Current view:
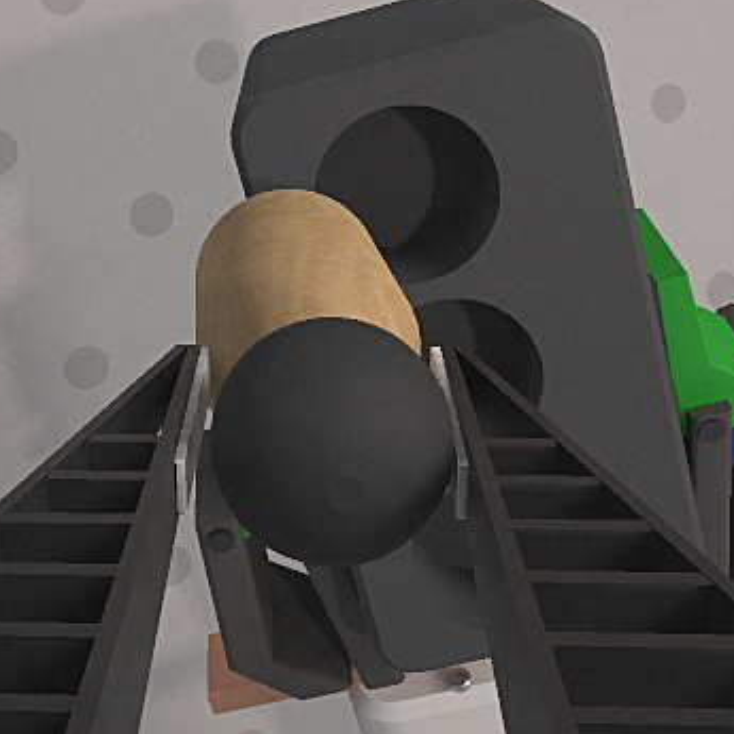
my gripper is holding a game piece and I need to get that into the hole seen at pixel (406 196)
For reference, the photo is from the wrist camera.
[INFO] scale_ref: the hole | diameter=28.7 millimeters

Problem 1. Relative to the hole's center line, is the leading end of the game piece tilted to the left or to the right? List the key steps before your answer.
Leading end at (287,278)
50 mm back along its center line: (324,413)
If it were straight, that would be at (285,436)
The difference has a component of 41.9 px to the right
At about 9.54 px/mm, that's 41.9 / 9.54 = 4.4 mm
Its rear end leans asin(4.4 / 50) = 5° that way, so its leading end points to the left
Answer: left
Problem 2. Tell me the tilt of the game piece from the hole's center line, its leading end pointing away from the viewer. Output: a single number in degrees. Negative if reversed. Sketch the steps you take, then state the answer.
If it were straight, the game piece would be seen about 19° from end-on
It's seen about 17° from end-on
Its rear end leans 19 - 17 = 2° toward the viewer, so its leading end points away from the viewer
Answer: 2
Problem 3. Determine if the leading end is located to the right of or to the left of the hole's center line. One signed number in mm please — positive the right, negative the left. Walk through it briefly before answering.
Leading end at (287,278), hole at (406,196)
Gap along the axis ≈ 13.5 mm
Pushed straight in, it lands at (288,250)
Its miss has a component of 125.4 px to the left
Scale that way ≈ 6.46 px/mm
Offset = 125.4 / 6.46 = 19.4 mm
Answer: -19.4
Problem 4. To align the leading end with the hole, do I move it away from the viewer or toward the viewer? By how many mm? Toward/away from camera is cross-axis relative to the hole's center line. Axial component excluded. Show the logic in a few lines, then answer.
Leading end at (287,278), hole at (406,196)
Gap along the axis ≈ 13.5 mm
Pushed straight in, it lands at (288,250)
Its miss has a component of 36.3 px away from the viewer
Scale that way ≈ 6.18 px/mm
Offset = 36.3 / 6.18 = 5.9 mm
Answer: 5.9 mm toward
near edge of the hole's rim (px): (394,105)
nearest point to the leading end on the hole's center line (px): (415,220)
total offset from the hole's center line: 20.3 mm
